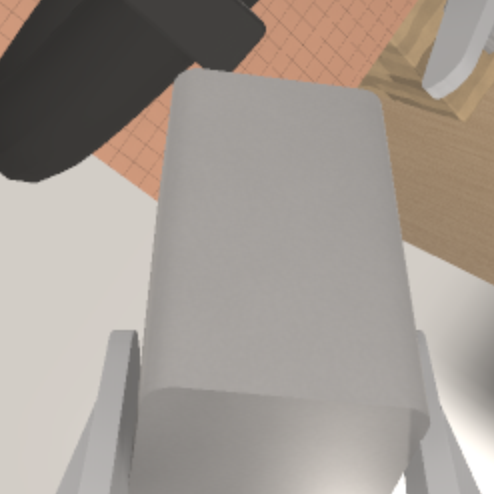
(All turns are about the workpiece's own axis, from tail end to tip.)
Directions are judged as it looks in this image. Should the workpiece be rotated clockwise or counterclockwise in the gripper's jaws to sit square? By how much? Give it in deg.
Counterclockwise, 9°
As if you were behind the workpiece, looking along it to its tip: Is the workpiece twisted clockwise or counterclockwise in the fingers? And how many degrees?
Clockwise, 9°
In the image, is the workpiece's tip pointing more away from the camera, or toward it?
Away
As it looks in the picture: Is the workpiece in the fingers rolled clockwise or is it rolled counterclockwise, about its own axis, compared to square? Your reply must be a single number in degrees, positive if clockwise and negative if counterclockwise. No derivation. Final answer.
9
